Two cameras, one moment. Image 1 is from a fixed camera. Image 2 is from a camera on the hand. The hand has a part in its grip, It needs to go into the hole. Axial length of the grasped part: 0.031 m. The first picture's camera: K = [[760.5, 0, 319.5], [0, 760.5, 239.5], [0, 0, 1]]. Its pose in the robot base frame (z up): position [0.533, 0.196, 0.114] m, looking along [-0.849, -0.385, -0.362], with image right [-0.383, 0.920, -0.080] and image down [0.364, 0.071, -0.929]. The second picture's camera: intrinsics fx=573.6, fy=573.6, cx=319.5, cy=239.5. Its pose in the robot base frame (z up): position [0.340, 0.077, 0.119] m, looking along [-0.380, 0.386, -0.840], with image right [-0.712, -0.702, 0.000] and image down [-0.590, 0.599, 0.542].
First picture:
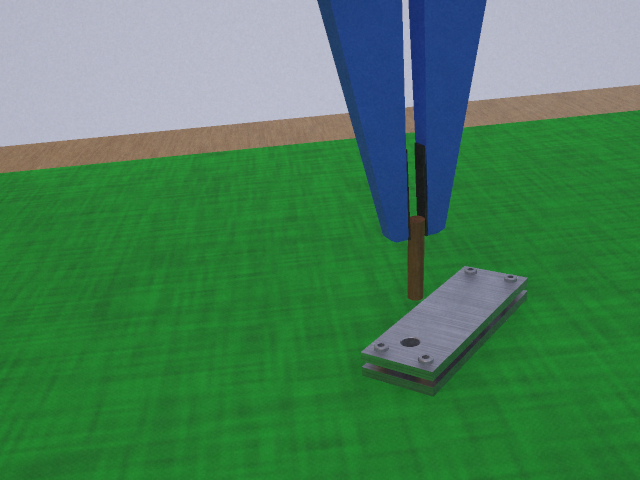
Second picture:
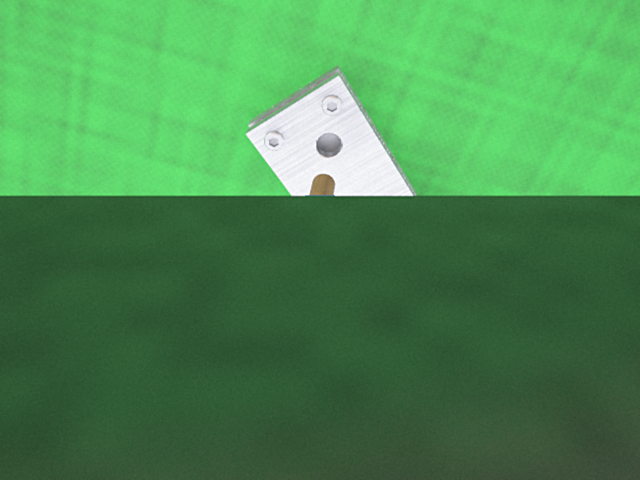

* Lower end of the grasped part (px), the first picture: (415, 296)
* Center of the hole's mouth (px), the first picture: (410, 341)
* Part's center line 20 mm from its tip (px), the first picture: (416, 247)
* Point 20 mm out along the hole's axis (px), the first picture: (408, 293)
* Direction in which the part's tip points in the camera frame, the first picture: [0.04, 0.89, 0.45]
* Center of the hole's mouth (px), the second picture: (328, 145)
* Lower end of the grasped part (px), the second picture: (323, 184)
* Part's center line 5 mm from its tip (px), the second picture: (321, 193)
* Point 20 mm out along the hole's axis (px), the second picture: (330, 178)
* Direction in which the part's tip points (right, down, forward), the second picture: [0.10, -0.54, 0.84]
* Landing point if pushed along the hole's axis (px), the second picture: (323, 152)
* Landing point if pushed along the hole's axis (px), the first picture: (417, 342)

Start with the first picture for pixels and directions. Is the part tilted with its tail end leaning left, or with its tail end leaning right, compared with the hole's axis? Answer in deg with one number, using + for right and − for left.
3

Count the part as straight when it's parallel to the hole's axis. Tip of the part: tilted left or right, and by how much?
Left by 3°

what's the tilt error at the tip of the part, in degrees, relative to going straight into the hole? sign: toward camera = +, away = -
-5°

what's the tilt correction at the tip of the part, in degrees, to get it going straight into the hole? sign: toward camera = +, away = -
+5°

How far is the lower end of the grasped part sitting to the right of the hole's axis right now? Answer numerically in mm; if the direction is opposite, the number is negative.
2

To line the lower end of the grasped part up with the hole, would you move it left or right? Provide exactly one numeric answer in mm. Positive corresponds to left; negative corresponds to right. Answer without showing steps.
2
